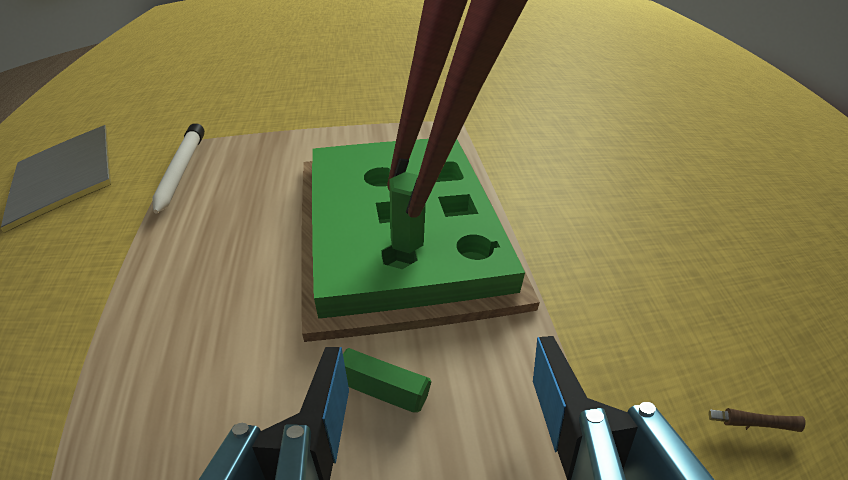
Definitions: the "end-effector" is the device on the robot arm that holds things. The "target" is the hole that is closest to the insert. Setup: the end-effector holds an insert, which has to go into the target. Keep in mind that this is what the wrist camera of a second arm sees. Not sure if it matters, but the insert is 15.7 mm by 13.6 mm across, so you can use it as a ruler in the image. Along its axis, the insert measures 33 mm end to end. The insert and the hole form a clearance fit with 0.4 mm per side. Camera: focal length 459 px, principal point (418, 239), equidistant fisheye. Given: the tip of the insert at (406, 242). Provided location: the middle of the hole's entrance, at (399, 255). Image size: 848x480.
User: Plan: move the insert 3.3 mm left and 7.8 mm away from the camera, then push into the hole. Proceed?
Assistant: No. That move goes the wrong way. Tilt the insert's back end 2° away from the camera, pivoting on its leading end. Shift the insert 3.3 mm left and 7.8 mm towards the camera. Then guide it straight in.
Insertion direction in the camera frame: [-0.02, 0.75, 0.66]
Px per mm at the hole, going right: 2.3
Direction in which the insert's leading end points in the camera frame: [-0.03, 0.73, 0.69]

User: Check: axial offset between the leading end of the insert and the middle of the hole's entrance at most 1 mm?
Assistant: Yes
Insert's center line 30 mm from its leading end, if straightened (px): (407, 186)
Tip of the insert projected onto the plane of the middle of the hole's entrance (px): (406, 243)
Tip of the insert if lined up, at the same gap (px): (399, 254)
